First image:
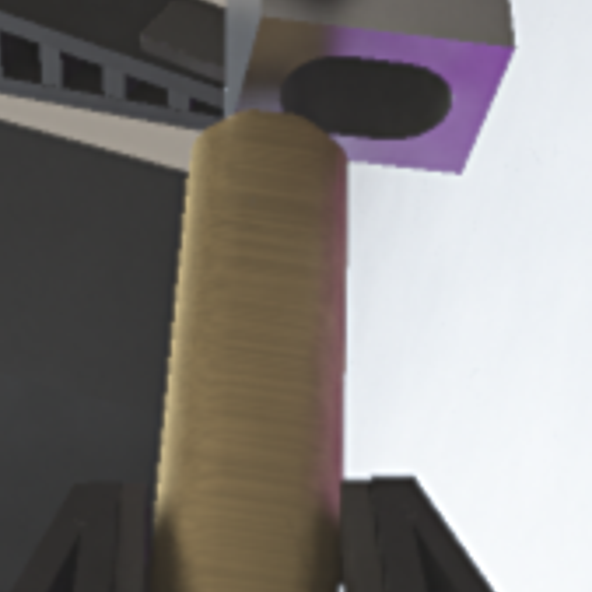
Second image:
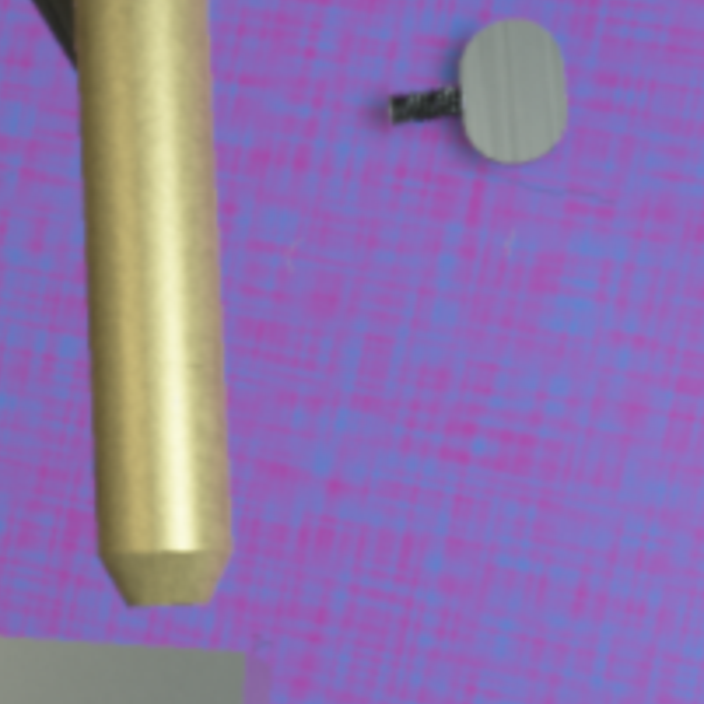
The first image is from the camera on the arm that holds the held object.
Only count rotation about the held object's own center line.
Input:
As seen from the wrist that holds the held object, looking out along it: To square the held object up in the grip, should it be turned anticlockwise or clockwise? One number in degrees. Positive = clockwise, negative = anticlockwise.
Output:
-10
